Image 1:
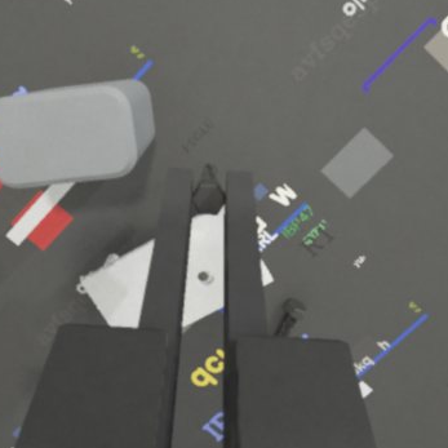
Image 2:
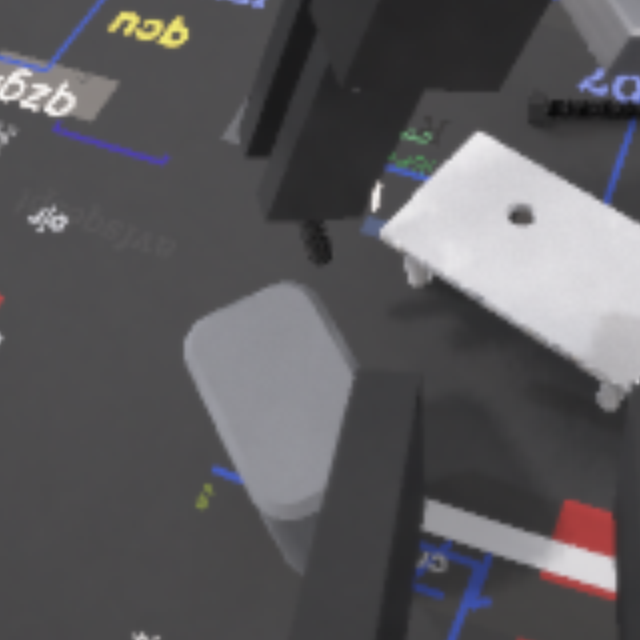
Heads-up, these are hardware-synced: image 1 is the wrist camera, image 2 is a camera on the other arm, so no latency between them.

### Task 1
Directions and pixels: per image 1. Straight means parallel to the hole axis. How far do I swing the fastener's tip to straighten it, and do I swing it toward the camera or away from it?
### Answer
3°, toward the camera

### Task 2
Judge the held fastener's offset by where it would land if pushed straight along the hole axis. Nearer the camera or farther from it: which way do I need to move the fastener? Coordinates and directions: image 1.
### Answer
Farther from it.

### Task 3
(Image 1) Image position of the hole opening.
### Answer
(204, 278)

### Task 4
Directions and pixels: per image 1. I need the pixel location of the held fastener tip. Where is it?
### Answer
(210, 170)

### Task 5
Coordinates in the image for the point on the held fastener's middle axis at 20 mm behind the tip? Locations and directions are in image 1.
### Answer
(209, 187)

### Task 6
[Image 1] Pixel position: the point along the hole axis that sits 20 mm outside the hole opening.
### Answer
(204, 315)

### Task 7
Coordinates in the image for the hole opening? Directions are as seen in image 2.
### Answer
(521, 213)

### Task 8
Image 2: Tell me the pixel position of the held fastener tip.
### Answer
(321, 255)

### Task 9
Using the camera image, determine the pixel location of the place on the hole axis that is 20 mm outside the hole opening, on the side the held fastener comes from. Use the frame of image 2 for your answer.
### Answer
(527, 154)

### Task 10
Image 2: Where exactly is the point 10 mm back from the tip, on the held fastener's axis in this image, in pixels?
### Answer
(312, 228)

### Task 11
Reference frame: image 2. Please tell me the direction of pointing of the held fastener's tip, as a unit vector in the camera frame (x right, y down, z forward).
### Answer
[0.01, 0.52, 0.85]

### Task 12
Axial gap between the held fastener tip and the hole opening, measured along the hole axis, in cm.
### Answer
0.7 cm

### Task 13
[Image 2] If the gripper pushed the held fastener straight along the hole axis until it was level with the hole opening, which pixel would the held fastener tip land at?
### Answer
(325, 275)

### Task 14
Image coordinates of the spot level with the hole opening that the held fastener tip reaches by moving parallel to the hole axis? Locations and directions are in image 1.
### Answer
(210, 164)

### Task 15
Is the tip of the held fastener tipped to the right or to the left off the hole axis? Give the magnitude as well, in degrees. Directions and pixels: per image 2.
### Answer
3 deg right

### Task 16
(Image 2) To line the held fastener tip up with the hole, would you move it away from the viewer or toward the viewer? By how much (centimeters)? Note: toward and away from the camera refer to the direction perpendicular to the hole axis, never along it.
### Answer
1.3 cm away
